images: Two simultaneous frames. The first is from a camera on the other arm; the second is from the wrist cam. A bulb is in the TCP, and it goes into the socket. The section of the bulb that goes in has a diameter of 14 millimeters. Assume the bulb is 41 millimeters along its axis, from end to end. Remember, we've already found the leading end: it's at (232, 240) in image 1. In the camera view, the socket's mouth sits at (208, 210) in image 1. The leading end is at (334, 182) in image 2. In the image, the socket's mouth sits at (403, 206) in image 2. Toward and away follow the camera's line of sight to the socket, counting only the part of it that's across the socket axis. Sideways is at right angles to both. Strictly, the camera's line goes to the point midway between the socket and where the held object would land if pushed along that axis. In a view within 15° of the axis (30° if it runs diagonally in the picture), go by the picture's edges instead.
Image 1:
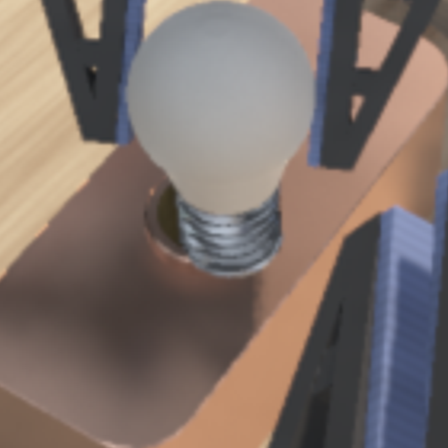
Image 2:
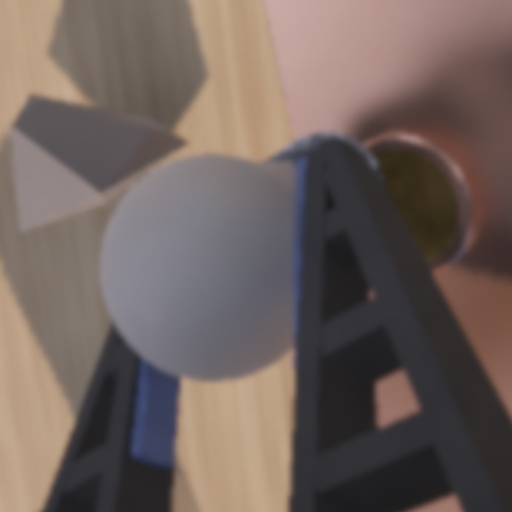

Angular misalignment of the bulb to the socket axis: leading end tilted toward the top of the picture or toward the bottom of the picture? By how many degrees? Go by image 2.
Up, 2.2 deg
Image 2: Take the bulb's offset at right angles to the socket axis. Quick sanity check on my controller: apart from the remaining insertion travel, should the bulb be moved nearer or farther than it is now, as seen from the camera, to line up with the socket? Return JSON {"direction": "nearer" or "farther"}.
{"direction": "nearer"}
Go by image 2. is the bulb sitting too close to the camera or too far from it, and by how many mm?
too far from the camera, 4 mm
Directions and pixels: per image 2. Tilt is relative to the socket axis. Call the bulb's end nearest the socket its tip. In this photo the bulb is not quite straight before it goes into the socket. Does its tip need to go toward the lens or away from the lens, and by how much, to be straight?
Toward the lens, 1.9°
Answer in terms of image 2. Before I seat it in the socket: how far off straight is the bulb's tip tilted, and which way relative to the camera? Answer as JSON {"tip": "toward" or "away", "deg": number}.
{"tip": "away", "deg": 1.9}
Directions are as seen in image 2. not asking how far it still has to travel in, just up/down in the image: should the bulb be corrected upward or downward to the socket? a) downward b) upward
a
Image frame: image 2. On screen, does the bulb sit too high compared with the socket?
Yes
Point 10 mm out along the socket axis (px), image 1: (206, 165)
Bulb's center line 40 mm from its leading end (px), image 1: (216, 33)
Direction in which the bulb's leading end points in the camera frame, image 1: [0.01, 0.69, 0.72]
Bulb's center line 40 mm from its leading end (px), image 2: (155, 306)
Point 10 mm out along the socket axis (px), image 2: (365, 232)
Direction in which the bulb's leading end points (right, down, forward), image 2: [0.55, -0.27, 0.79]
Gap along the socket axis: 3 mm
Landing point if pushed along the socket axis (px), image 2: (346, 175)
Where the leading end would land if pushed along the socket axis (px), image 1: (232, 253)
